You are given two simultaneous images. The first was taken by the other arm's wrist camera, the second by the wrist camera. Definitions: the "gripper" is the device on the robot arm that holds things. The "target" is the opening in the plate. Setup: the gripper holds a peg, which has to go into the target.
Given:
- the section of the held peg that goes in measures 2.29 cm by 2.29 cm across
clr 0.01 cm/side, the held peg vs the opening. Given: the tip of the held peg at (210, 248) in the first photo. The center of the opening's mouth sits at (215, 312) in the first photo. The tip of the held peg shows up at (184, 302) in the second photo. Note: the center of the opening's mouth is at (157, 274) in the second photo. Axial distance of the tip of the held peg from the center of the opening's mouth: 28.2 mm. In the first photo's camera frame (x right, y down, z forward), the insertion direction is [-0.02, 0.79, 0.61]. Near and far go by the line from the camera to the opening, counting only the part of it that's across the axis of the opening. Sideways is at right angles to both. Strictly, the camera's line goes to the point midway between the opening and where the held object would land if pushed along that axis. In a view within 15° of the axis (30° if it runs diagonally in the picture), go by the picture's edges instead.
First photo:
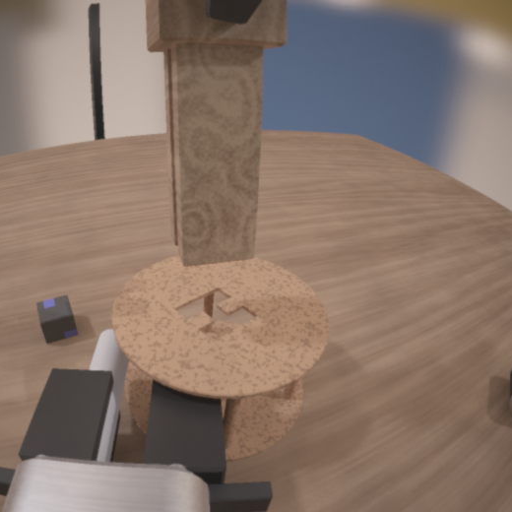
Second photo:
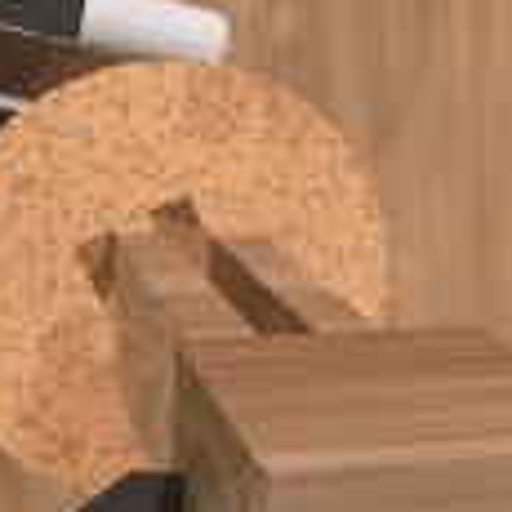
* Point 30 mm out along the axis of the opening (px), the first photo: (220, 243)
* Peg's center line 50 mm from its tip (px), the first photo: (210, 96)
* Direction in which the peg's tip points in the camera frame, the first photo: [0.02, 0.82, 0.57]
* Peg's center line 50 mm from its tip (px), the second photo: (277, 422)
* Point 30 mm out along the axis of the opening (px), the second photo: (182, 326)
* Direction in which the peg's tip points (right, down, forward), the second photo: [-0.29, -0.20, 0.94]
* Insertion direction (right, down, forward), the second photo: [-0.24, -0.22, 0.95]
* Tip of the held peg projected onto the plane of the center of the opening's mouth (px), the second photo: (160, 255)
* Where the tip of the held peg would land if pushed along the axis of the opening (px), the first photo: (206, 312)
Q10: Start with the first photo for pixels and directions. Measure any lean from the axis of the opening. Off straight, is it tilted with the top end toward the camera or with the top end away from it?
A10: Top away
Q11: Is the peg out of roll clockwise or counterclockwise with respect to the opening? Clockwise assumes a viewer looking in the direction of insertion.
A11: Clockwise
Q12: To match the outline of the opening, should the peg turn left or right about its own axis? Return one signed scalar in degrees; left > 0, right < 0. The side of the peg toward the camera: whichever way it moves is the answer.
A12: -27
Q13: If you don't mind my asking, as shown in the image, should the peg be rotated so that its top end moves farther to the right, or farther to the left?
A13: Its top end should move 2° farther to the right.
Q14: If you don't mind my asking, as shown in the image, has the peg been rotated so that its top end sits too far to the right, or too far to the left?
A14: Its top end sits 2° too far to the left.
